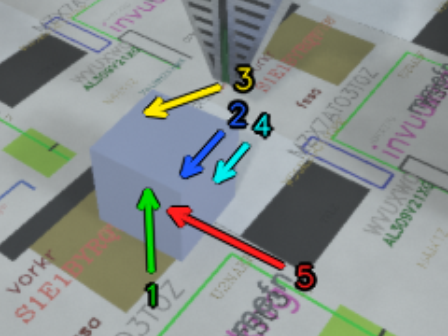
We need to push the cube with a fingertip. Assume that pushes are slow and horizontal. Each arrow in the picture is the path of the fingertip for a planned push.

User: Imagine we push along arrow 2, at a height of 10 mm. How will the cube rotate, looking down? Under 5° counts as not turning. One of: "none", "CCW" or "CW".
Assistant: none
